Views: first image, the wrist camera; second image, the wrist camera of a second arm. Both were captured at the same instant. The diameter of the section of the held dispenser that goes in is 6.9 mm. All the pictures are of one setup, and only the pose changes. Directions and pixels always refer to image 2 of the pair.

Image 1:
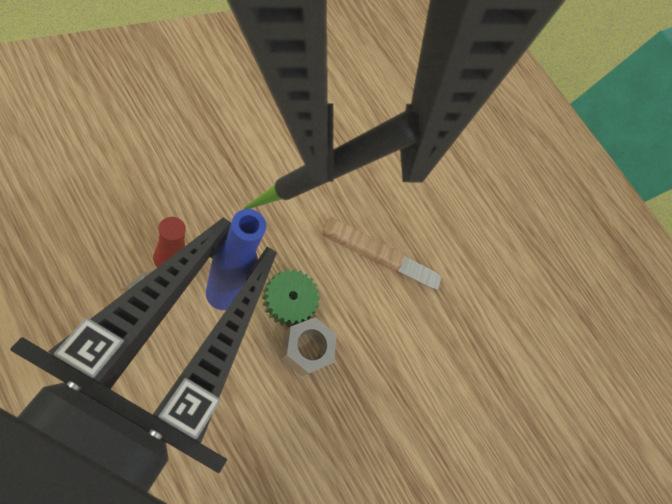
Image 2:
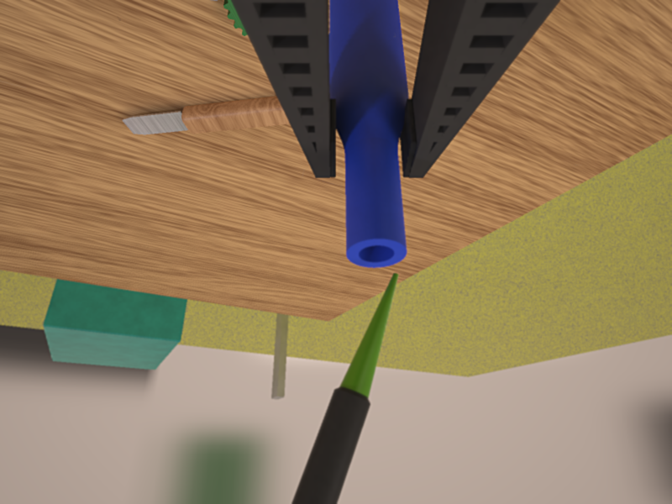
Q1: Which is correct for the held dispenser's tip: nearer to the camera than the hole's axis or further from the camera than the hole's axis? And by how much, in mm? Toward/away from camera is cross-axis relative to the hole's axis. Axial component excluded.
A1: 4.2 mm further
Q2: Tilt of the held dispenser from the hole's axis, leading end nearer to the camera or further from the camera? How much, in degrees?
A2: 1 degree nearer
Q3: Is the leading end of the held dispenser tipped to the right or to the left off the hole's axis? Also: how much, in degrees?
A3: 22 degrees right
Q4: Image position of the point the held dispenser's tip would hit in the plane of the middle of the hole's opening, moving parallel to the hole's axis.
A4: (395, 260)

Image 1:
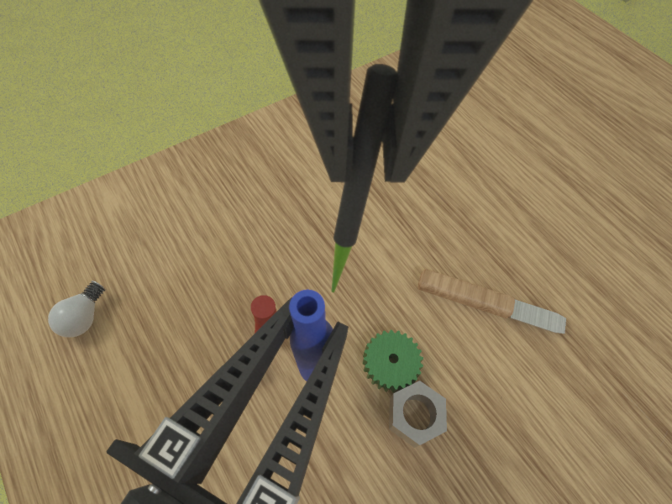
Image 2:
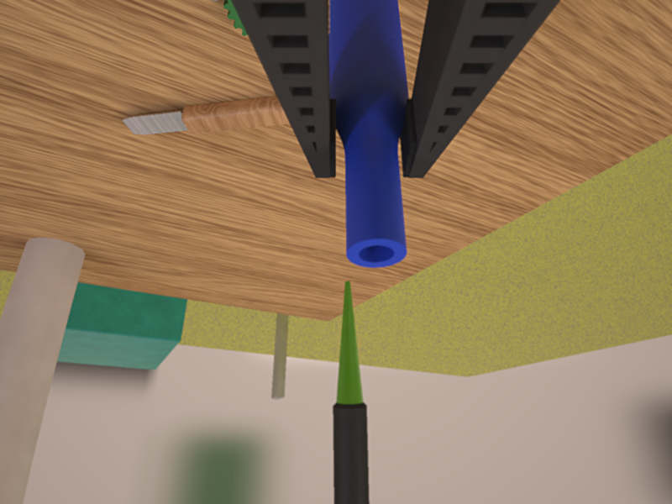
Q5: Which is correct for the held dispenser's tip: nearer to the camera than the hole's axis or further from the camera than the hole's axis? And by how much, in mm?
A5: 9.5 mm further
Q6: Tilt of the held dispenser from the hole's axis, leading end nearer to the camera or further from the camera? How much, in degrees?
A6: 19 degrees nearer
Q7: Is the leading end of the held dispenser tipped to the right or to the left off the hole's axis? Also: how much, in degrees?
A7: 0 degrees
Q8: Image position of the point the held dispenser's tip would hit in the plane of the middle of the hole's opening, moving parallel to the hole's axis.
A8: (347, 272)

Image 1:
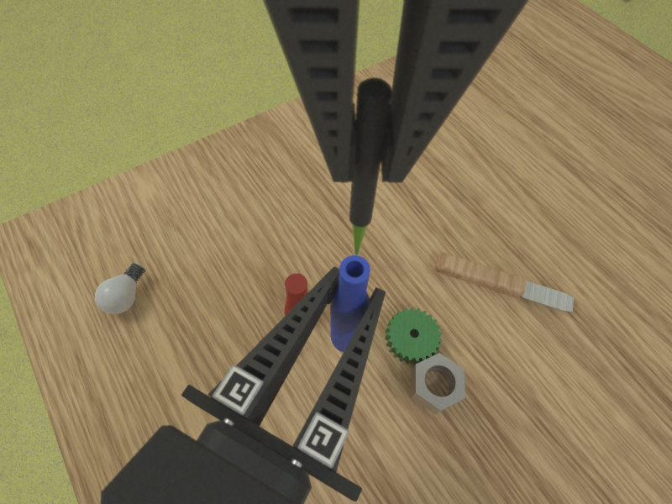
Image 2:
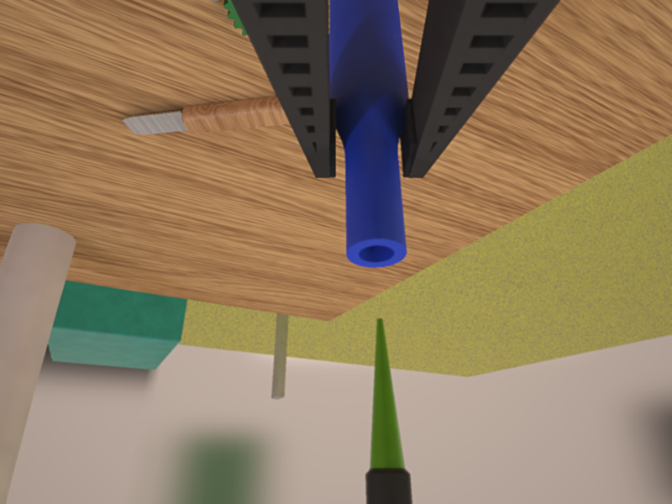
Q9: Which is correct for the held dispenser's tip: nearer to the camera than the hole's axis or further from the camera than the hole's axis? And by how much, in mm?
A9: 0.0 mm
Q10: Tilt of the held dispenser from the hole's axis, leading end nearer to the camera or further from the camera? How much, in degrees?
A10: 0 degrees
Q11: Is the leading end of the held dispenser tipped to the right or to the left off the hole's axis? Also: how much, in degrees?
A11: 0 degrees
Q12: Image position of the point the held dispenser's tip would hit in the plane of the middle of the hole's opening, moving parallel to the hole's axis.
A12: (376, 254)

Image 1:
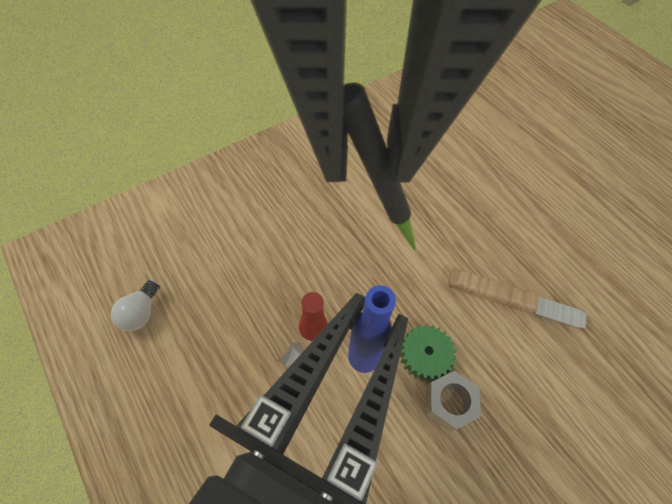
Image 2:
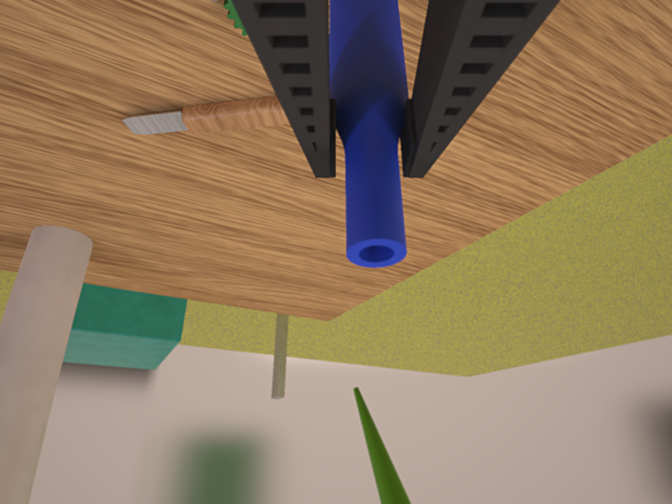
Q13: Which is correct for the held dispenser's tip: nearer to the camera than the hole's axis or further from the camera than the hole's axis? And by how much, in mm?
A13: 17.0 mm further
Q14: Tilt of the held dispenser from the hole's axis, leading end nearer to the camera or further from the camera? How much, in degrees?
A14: 9 degrees further
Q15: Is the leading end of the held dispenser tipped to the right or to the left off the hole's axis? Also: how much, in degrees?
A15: 18 degrees left
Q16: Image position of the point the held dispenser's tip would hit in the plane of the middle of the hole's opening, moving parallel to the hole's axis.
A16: (353, 283)

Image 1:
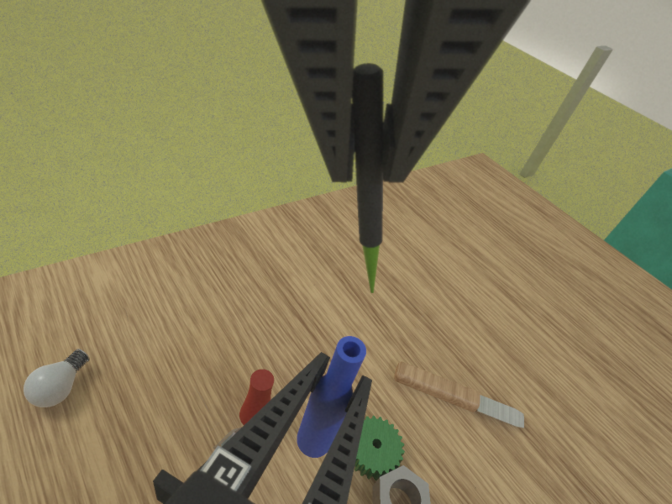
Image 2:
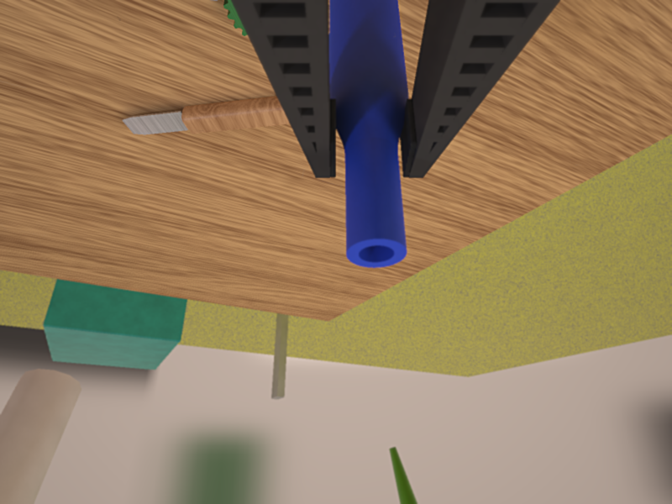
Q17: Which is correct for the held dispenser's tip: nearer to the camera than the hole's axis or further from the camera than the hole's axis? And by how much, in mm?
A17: 1.5 mm further
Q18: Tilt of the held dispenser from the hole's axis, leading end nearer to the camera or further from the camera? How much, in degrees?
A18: 5 degrees further
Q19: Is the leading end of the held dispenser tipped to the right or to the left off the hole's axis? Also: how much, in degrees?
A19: 14 degrees left
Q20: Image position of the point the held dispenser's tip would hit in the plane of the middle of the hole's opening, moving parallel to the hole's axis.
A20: (381, 256)

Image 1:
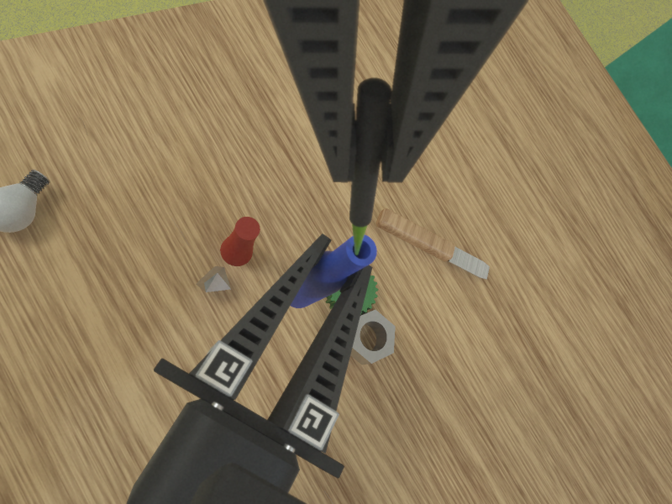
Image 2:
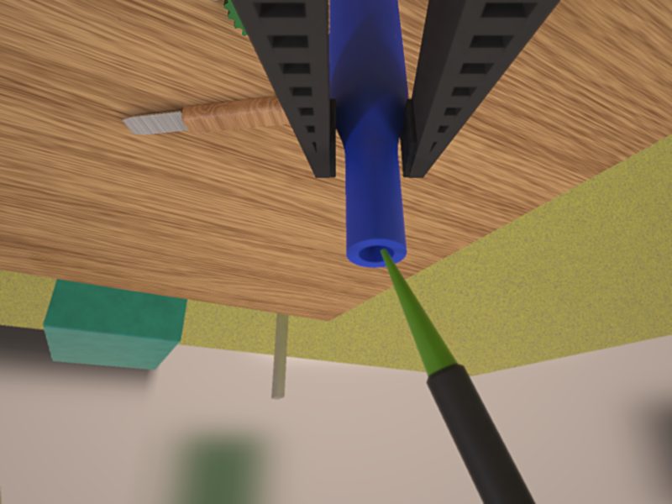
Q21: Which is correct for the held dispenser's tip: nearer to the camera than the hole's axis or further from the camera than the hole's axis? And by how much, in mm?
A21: 3.1 mm nearer
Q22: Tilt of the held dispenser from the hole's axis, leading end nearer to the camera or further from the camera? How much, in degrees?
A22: 4 degrees nearer
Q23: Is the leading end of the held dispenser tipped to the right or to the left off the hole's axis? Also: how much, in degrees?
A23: 21 degrees left
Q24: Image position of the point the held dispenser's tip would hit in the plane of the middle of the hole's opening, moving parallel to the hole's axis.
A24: (383, 247)
